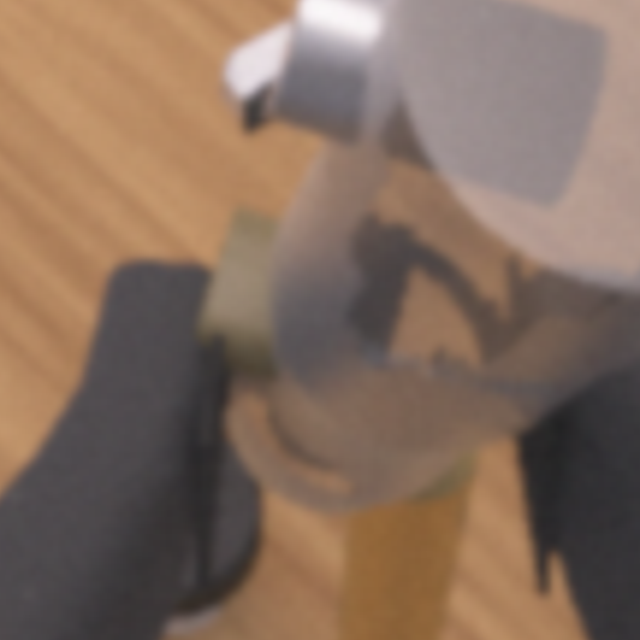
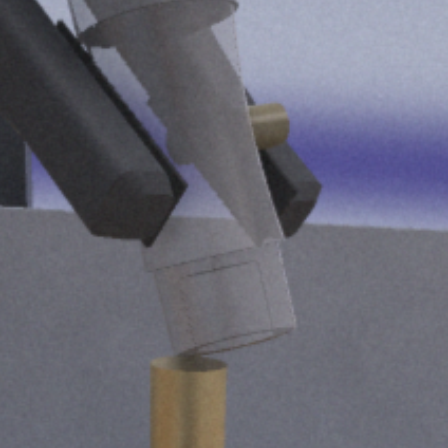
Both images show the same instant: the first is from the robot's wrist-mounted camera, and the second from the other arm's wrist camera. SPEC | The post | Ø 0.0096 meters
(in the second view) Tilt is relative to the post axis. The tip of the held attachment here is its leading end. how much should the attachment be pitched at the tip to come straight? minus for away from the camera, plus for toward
-5°
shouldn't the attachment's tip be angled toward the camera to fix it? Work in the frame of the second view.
no
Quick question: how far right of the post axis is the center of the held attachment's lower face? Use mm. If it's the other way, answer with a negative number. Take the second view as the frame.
5.8
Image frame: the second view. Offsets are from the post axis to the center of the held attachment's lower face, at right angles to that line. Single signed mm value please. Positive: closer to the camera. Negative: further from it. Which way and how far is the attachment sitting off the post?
-3.4
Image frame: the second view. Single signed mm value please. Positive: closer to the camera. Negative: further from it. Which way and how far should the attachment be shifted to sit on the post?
3.4
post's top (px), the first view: [417, 441]
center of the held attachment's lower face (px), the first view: [333, 402]
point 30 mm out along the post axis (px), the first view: [445, 250]
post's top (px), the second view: [189, 363]
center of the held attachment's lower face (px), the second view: [235, 341]
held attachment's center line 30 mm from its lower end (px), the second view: [176, 98]
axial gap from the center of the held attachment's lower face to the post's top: 2.3 mm
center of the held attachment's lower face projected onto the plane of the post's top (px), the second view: [235, 359]
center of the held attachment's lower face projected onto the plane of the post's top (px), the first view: [332, 415]
